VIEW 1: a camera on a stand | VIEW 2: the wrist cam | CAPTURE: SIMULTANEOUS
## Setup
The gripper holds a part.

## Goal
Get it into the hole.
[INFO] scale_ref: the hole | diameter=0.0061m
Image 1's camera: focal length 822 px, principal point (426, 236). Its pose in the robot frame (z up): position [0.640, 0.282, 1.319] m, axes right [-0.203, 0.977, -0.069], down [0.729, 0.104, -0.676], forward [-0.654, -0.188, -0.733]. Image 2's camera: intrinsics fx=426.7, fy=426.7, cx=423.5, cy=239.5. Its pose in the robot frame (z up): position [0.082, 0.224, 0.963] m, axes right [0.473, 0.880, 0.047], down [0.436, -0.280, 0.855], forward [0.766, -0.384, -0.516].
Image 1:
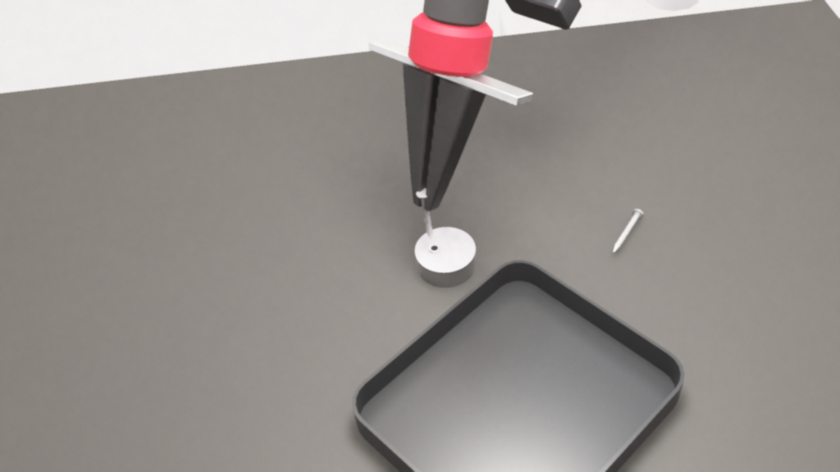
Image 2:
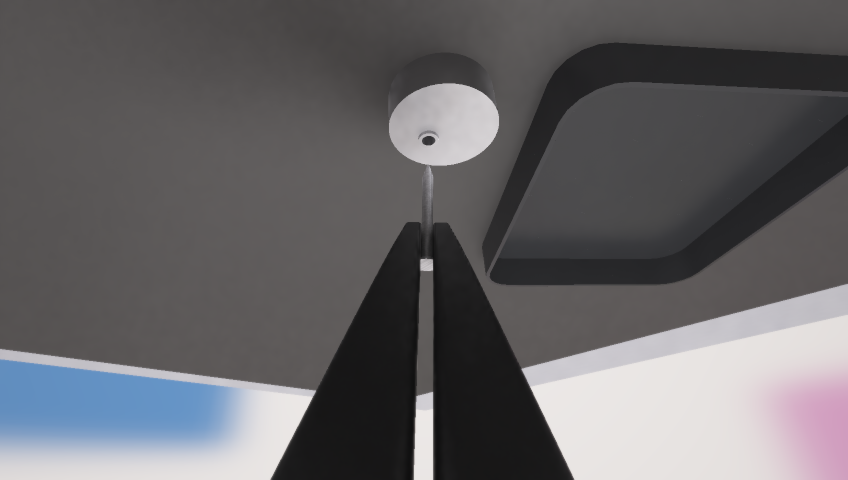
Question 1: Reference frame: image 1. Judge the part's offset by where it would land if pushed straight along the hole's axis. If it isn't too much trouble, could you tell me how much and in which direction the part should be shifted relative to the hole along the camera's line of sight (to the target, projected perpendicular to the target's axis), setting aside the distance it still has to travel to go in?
1 mm away from the camera
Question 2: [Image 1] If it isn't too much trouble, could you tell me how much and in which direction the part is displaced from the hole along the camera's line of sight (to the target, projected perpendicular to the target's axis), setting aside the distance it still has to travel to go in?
1 mm toward the camera
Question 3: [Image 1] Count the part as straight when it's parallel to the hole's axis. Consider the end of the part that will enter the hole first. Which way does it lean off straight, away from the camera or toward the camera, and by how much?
Toward the camera, 2°
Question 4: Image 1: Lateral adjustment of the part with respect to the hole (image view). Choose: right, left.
Right
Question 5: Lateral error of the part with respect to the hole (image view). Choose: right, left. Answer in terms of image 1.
Left
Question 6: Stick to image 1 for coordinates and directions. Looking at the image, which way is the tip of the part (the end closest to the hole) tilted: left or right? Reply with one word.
right
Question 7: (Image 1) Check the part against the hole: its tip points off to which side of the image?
Right
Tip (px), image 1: (430, 239)
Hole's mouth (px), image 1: (434, 248)
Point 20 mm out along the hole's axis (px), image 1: (432, 231)
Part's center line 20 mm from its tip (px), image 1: (427, 221)
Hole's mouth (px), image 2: (428, 140)
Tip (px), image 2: (428, 164)
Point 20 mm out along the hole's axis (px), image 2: (431, 175)
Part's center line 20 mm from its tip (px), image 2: (427, 201)
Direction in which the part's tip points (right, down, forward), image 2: [0.02, -0.86, 0.51]
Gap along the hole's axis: 12 mm
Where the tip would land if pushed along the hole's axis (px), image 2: (426, 144)
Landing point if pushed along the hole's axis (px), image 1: (431, 249)
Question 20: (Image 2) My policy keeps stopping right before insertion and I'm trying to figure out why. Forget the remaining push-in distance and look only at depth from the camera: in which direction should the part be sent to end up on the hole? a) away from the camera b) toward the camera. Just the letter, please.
b
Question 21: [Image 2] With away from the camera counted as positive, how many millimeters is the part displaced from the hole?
2 mm
